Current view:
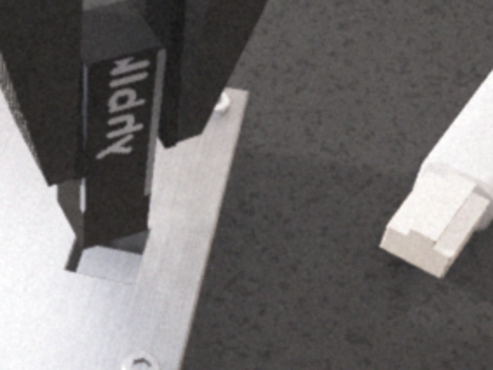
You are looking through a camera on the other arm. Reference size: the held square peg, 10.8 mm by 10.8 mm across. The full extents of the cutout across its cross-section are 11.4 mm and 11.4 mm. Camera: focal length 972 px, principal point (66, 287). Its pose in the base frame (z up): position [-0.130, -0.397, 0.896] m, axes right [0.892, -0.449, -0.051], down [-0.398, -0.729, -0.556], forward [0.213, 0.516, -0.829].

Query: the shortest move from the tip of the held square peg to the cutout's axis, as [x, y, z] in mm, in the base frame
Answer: [0.4, -1.4, 0.0]
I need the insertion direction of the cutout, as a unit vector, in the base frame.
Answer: [0.00, 0.00, -1.00]
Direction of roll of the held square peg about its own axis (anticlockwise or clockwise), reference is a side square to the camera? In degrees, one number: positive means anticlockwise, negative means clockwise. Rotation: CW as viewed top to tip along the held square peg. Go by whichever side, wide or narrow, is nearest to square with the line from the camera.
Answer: 25
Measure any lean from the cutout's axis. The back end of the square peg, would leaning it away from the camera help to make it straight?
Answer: No
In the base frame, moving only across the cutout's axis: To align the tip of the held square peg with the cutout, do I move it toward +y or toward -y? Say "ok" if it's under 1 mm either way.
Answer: -y
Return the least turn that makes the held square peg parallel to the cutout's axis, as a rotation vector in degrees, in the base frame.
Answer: [2, -4, 0]
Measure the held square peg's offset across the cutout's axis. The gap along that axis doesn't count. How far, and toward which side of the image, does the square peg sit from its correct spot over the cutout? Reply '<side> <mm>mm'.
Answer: left 1.0mm
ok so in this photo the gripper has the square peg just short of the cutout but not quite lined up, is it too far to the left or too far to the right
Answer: too far to the left
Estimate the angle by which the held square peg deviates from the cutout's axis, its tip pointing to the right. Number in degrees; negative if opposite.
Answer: -3
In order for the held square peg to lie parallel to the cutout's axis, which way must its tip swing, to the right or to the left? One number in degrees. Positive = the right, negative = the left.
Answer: 3
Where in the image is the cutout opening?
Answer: (108, 248)
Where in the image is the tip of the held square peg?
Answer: (101, 217)
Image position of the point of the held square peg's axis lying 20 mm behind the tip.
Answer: (105, 123)
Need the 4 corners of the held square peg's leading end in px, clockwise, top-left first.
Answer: (60, 204), (117, 187), (143, 230), (84, 249)
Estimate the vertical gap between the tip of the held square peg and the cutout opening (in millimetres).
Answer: 6.8
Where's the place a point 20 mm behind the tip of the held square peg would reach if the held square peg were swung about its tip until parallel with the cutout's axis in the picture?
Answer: (98, 129)
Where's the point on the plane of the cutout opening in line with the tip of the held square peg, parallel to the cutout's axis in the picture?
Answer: (102, 243)
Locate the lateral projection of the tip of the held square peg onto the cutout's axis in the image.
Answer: (107, 222)
